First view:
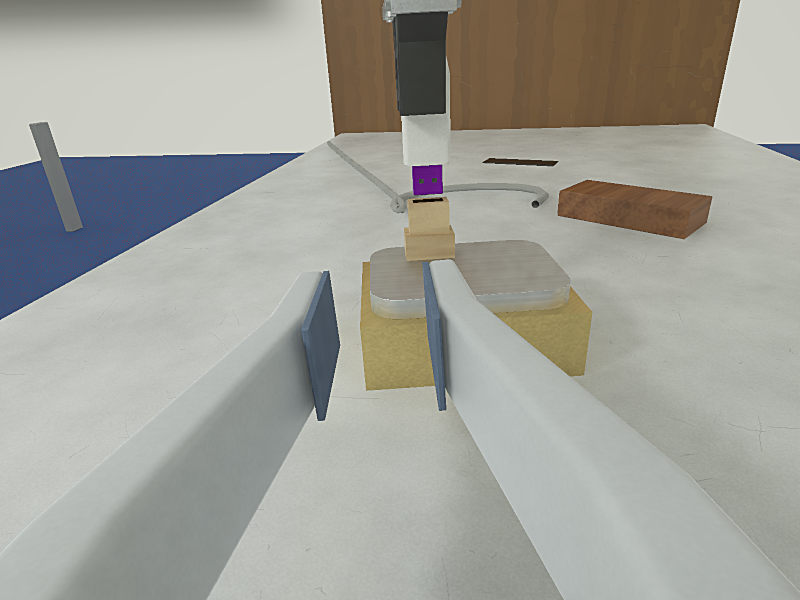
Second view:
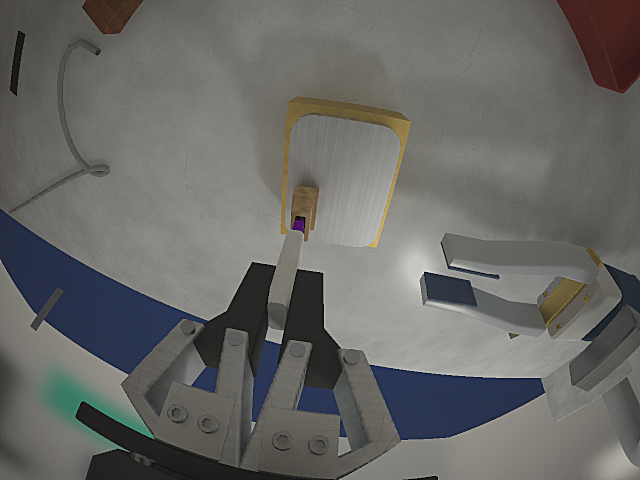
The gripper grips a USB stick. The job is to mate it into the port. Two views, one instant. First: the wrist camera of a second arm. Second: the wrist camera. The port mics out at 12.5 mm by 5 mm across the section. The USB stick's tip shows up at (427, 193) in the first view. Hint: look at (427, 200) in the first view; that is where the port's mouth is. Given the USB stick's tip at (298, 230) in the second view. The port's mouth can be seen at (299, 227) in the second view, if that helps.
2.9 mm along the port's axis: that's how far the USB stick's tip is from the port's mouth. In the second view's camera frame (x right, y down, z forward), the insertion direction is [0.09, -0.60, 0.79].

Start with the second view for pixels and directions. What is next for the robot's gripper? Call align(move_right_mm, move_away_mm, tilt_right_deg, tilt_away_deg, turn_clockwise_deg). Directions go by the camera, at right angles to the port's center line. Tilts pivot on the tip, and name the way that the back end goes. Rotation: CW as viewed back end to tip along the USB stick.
align(0.0, 0.0, 0, 0, 0)
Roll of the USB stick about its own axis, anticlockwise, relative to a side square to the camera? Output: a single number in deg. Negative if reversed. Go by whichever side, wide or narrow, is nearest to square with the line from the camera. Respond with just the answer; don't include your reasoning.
8
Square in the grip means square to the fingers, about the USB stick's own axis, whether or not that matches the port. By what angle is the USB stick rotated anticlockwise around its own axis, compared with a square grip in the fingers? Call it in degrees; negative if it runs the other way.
0
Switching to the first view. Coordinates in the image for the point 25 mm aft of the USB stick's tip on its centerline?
(426, 129)
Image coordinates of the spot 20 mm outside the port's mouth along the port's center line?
(426, 150)
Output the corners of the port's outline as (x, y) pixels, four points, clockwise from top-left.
(412, 199), (442, 198), (443, 201), (413, 203)
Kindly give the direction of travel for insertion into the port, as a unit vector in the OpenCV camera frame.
[0.05, 0.89, 0.44]
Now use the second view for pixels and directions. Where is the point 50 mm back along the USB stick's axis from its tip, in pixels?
(277, 316)
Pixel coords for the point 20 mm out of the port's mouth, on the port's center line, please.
(292, 253)
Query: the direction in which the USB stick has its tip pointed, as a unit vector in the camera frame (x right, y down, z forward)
[0.09, -0.60, 0.79]
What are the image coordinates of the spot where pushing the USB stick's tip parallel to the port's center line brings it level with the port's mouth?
(299, 227)
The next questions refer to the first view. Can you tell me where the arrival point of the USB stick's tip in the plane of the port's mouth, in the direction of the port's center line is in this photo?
(427, 200)
